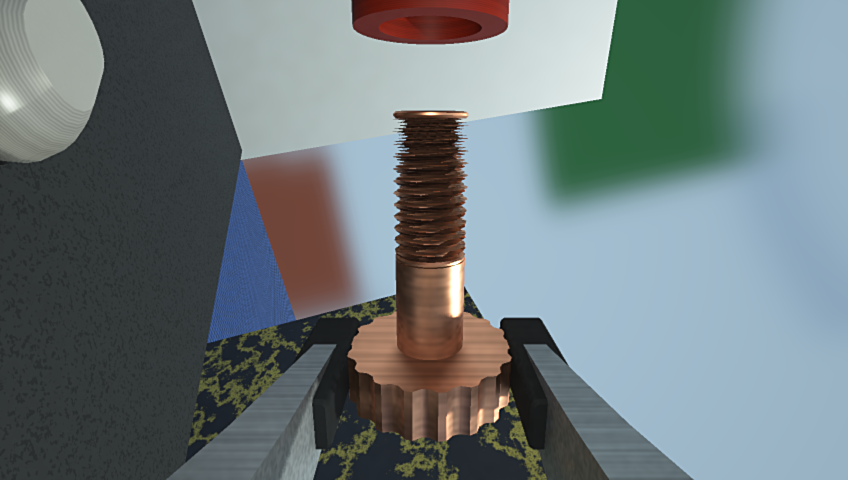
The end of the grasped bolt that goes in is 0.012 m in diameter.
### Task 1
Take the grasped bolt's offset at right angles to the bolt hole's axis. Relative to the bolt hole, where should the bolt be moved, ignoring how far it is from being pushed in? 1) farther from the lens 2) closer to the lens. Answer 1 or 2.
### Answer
2

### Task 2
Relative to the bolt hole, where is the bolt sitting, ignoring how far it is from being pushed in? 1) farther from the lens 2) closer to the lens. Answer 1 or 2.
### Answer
1

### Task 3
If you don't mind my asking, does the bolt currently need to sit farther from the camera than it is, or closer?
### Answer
closer
